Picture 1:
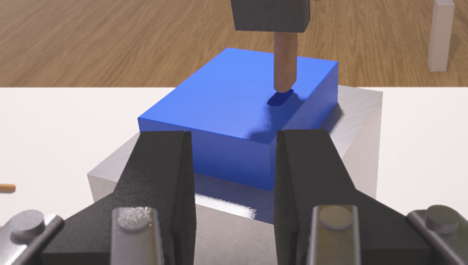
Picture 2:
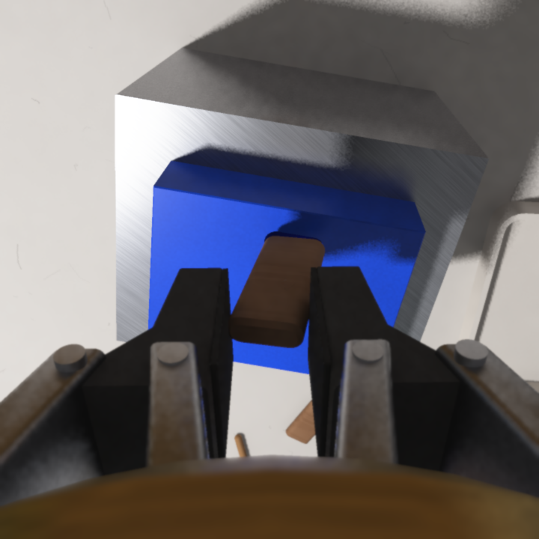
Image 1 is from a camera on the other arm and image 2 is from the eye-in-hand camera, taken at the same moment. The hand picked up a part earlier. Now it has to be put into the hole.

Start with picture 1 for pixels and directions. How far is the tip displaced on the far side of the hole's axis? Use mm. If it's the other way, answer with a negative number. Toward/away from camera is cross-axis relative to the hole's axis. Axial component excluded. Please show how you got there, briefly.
Picture 1: tip at (285, 86), hole at (280, 96)
Picture 2: tip at (294, 246), hole at (293, 245)
Let g be the gap along the axis, d the offset away from picture 1's camera, and s the offset to the right in picture 1
s ≈ 1.9 mm
In picture 1 it looks 3.6 mm out along the axis: 0.89 g + 0.45 d = 3.6
In picture 2 it looks 0.3 mm across the axis (right is positive): -0.95 d - 0.32 s = 0.3
Solving: g = 4.5 mm, d = -1.0 mm
=> -1.0

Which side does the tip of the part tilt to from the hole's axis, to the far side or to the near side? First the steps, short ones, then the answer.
If it were straight, the part would be seen about 64° from end-on
It's seen about 71° from end-on
Its back end leans 71 - 64 = 7° to the far side, so its tip points to the near side
=> near side

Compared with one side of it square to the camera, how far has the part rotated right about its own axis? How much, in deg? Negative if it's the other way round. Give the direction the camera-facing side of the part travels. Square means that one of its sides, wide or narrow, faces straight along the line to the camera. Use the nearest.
-14

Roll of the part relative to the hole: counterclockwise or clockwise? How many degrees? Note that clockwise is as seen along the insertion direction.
counterclockwise, 9 deg

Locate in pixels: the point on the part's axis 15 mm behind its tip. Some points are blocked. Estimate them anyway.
(285, 46)

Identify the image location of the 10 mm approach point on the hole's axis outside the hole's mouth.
(279, 72)

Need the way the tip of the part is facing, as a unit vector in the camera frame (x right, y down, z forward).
[0.03, 0.91, 0.41]

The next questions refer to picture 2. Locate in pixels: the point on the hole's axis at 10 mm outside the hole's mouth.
(292, 264)

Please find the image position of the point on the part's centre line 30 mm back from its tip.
(270, 314)

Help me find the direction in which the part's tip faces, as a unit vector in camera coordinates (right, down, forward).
[0.20, -0.49, 0.85]

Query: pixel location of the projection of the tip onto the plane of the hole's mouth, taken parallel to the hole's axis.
(295, 238)

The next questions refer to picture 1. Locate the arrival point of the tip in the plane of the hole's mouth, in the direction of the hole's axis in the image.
(285, 97)

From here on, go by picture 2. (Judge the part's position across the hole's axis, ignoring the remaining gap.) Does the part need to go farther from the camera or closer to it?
Farther from the camera, by 2.0 mm.

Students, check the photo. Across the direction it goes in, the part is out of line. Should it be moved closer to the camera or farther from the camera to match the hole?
Farther
